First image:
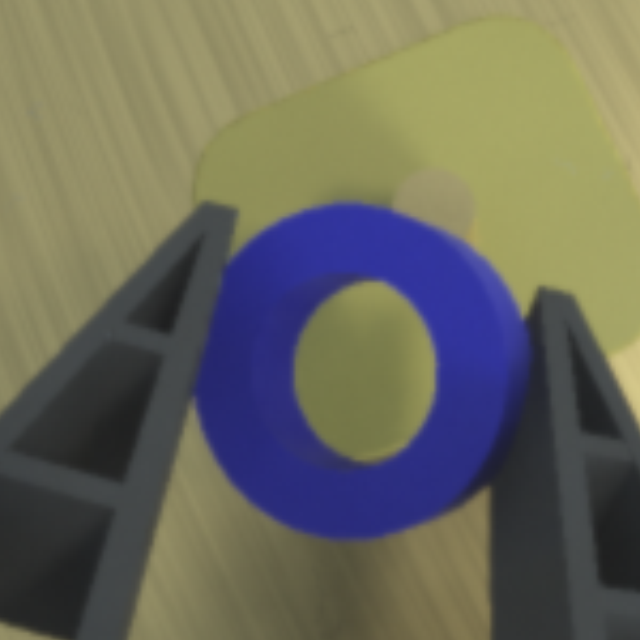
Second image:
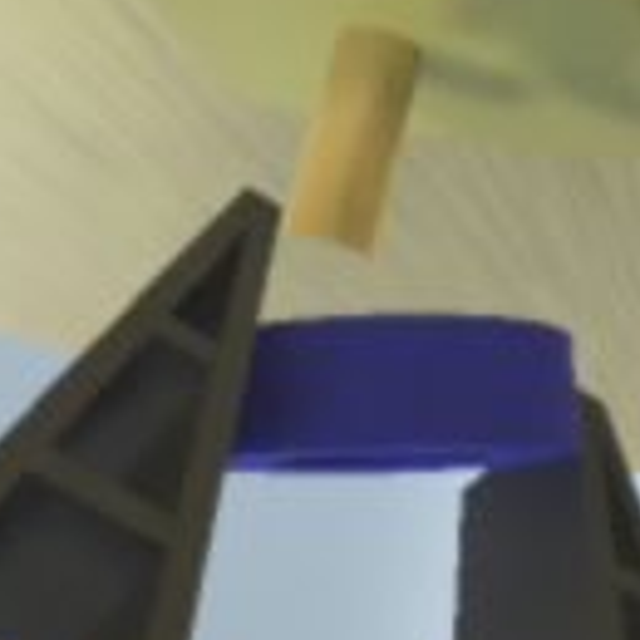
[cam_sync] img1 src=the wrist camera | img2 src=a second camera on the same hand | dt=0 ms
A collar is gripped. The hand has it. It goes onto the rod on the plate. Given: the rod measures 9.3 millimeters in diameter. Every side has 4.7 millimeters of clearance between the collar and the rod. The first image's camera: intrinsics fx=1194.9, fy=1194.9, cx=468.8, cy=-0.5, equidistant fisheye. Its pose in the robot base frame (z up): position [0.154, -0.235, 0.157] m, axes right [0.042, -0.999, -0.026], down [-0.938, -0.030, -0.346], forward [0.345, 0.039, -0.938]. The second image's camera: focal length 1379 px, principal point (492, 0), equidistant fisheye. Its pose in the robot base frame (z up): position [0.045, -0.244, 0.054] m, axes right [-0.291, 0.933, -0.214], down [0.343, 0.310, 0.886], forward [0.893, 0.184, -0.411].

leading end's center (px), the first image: (378, 372)
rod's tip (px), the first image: (434, 208)
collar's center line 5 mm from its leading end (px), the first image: (359, 372)
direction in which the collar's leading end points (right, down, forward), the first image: [0.29, 0.30, 0.91]
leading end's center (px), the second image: (380, 346)
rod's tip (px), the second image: (325, 251)
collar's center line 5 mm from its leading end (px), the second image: (382, 405)
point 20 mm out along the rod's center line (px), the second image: (274, 447)
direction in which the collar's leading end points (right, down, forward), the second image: [-0.05, -0.92, 0.39]
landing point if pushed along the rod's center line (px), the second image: (410, 226)
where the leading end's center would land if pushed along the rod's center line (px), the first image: (388, 376)

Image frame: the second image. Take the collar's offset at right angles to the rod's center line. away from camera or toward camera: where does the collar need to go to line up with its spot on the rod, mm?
away from camera, 18 mm

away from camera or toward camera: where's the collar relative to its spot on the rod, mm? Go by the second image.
toward camera, 18 mm

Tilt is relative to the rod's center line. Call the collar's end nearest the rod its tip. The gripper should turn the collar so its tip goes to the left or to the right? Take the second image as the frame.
So the tip goes to the right.

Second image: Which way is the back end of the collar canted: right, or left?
It's canted right.

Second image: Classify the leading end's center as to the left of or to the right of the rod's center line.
right

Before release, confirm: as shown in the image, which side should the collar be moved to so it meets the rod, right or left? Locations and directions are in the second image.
Left

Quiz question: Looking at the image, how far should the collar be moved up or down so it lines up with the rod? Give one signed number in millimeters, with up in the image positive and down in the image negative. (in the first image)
+19 mm

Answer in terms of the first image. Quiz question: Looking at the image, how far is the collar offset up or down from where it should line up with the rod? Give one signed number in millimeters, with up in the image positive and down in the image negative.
-19 mm
